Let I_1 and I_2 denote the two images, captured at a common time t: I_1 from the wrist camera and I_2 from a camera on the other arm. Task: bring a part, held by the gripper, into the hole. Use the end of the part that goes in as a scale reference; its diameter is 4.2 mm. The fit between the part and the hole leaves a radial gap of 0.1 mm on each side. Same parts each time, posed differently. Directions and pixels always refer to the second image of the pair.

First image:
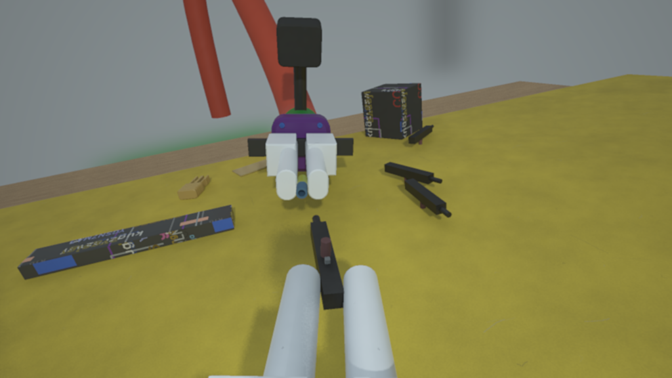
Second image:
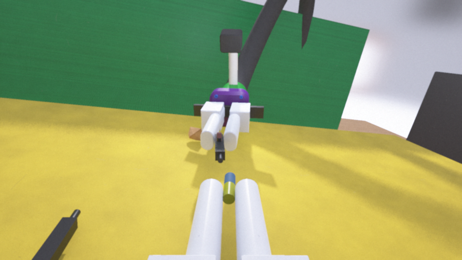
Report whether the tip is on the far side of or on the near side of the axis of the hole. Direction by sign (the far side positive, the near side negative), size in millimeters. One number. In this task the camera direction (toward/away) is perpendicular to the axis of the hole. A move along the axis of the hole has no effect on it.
+3.6
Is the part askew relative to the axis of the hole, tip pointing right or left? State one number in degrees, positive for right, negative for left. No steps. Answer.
+5
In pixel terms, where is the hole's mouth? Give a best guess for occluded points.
(230, 177)
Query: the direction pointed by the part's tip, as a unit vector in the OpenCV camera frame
[0.07, 0.26, -0.96]

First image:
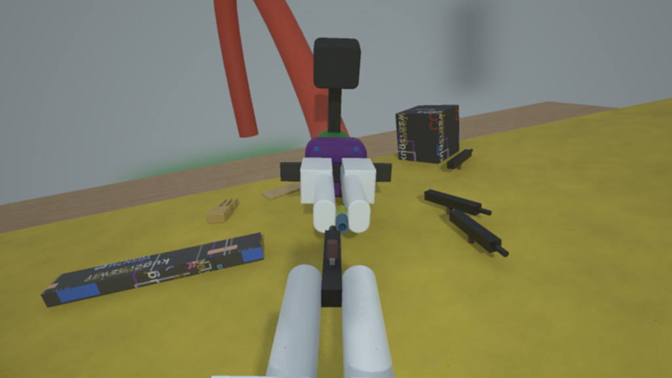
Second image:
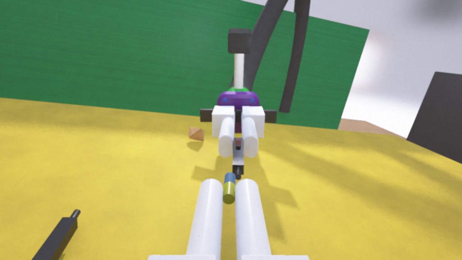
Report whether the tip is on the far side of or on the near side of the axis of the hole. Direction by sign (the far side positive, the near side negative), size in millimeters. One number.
+0.5
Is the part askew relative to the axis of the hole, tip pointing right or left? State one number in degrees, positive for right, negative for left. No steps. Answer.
0
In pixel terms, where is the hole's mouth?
(230, 177)
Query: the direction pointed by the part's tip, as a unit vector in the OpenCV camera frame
[-0.03, 0.34, -0.94]

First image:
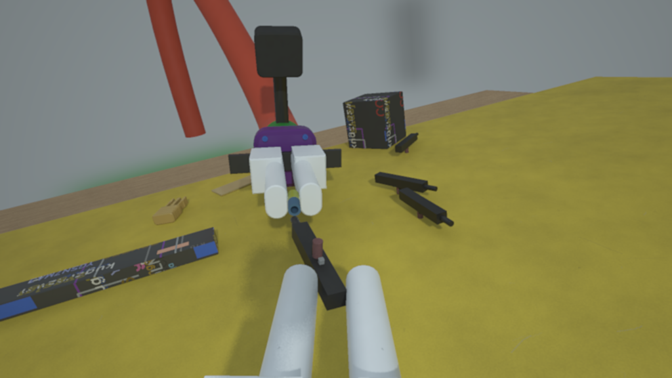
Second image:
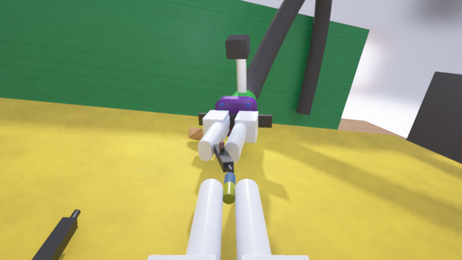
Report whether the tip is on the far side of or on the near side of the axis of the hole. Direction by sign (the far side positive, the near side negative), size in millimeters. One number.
+1.4
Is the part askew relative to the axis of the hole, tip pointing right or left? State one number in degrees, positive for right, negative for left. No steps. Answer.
+13
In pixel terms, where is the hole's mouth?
(230, 177)
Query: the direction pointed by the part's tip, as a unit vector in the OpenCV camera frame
[0.20, 0.20, -0.96]
